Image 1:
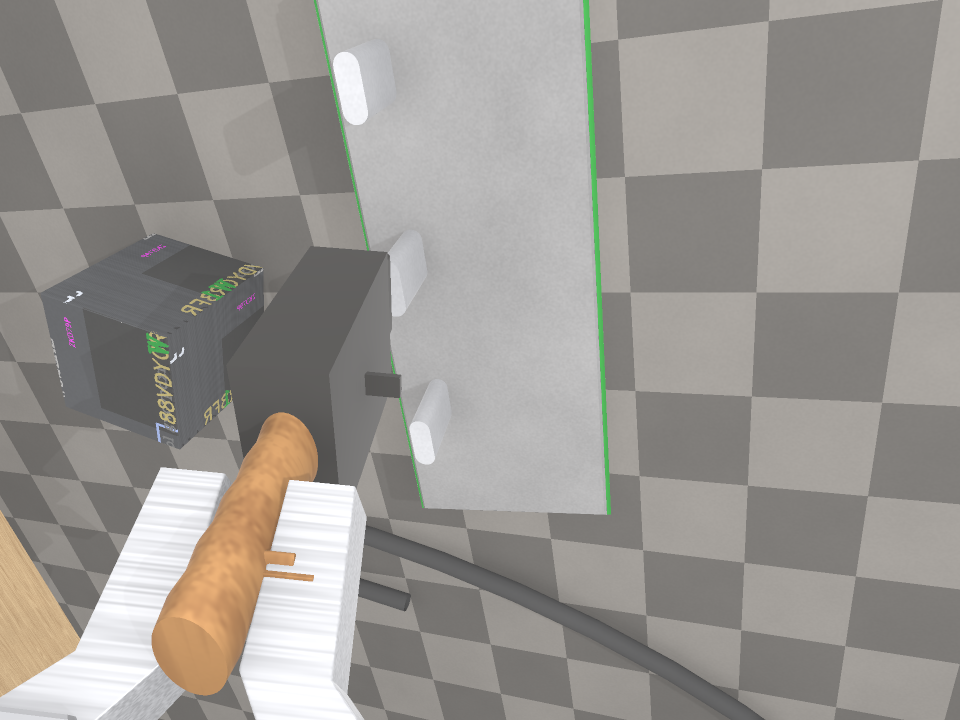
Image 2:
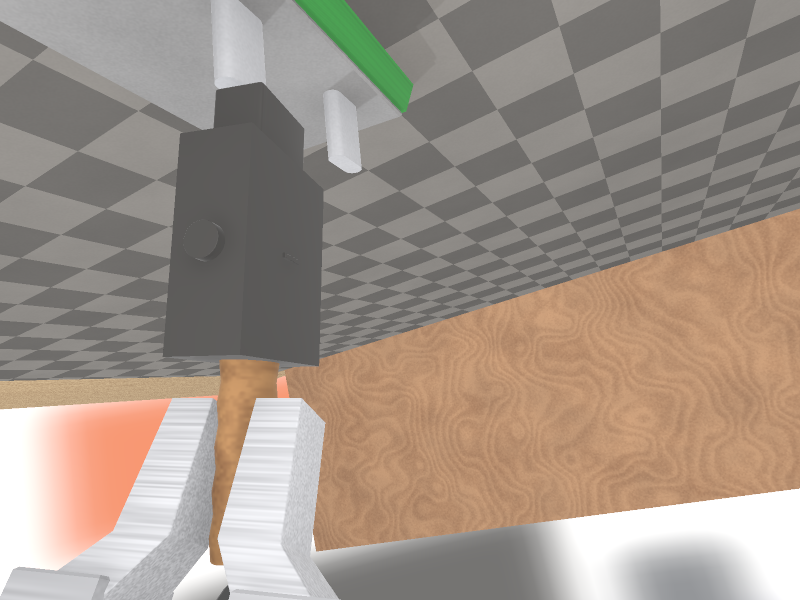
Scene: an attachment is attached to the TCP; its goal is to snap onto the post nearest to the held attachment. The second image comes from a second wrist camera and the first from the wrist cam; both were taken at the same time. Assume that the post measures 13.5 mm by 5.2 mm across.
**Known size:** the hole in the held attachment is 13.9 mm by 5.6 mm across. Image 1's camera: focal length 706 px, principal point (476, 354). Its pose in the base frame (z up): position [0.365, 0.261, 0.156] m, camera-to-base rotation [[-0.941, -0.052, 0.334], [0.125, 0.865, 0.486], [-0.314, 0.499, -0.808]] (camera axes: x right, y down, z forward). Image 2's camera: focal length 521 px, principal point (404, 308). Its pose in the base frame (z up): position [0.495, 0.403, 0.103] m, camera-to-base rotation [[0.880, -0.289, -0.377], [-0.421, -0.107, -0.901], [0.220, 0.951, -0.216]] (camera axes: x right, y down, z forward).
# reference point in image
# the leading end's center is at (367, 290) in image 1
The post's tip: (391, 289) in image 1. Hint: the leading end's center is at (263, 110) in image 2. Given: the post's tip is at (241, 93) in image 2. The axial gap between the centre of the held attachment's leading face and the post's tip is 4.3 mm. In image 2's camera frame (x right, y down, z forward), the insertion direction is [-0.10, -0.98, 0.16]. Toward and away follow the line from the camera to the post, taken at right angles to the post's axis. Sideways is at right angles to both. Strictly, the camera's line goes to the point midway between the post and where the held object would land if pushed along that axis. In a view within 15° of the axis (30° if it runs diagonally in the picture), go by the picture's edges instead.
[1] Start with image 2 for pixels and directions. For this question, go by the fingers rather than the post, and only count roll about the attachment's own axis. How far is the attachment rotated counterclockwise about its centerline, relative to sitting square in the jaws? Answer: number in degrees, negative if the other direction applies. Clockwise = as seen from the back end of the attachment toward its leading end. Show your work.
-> Across its leading end, its midline runs from (240, 113) to (285, 106)
Square in the fingers, that would run from (240, 113) to (285, 106)
So it's rolled about 0°
=> 0

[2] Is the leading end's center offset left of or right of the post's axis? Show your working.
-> Leading end at (263, 110), post at (241, 93)
Gap along the axis ≈ 4.3 mm
Pushed straight on, it lands at (261, 92)
Its miss has a component of 20.1 px right
Scale that way ≈ 4.85 px/mm
Offset = 20.1 / 4.85 = 4.1 mm
=> Right

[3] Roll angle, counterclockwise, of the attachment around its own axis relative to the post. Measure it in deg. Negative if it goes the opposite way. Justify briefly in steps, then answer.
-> Across its leading end, its midline runs from (240, 113) to (285, 106)
Matched to the post, that would run from (243, 116) to (283, 104)
So it's rolled about 10° clockwise
=> -10

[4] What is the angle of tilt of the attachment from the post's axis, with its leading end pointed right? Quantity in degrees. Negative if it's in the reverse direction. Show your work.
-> Leading end at (263, 110)
50 mm back along its center line: (251, 344)
If it were straight, that would be at (277, 342)
The difference has a component of 26.0 px left
At about 5.26 px/mm, that's 26.0 / 5.26 = 4.9 mm
Its back end leans asin(4.9 / 50) = 6° that way, so its leading end points right
=> 6

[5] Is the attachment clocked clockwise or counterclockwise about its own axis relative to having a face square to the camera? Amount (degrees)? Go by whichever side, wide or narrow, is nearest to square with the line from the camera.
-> Counterclockwise, 31°
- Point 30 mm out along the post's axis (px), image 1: (344, 357)
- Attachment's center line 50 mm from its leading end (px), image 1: (296, 438)
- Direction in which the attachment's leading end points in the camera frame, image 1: [0.10, -0.54, 0.84]
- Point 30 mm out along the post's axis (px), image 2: (249, 227)
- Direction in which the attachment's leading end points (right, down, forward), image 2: [0.00, -0.98, 0.17]
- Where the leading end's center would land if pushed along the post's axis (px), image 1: (373, 282)
